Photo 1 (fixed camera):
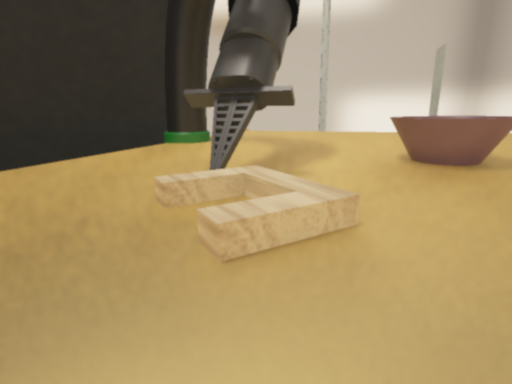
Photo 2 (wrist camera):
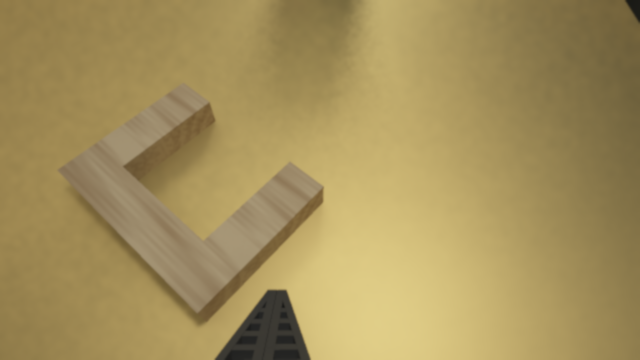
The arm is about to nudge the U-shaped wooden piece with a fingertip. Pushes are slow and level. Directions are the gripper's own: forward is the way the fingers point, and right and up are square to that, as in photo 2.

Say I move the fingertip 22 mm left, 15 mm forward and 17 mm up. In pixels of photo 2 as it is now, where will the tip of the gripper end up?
[231, 248]

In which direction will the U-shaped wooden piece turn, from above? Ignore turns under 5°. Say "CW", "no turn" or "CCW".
no turn

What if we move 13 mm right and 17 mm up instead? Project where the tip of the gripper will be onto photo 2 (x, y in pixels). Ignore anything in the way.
[306, 259]

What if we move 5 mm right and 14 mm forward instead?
[291, 283]

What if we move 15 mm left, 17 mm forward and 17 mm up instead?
[247, 245]

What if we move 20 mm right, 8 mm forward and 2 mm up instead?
[322, 284]

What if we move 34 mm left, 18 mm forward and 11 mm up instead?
[207, 258]
